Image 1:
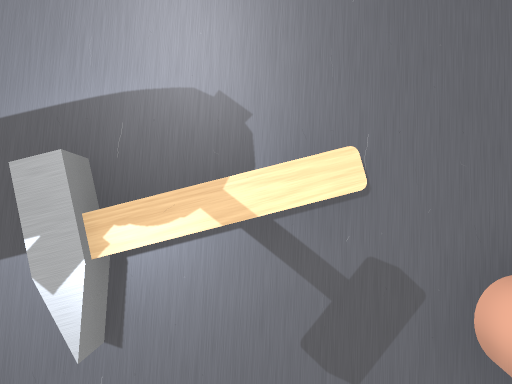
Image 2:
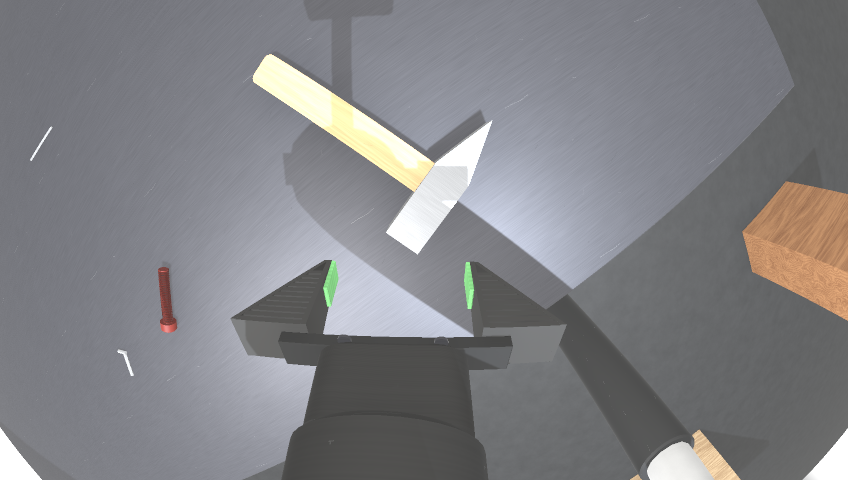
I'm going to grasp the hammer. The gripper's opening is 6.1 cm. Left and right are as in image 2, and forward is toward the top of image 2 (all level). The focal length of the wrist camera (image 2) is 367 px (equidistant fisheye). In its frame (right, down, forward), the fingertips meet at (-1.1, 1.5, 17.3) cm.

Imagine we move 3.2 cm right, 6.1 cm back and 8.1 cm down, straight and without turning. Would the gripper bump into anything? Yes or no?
No

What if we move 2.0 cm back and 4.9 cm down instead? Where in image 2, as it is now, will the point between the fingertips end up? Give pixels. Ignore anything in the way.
(405, 276)

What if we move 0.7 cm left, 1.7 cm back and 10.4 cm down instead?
(399, 247)

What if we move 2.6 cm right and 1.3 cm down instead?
(454, 262)

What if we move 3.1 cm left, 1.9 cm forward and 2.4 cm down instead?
(345, 222)
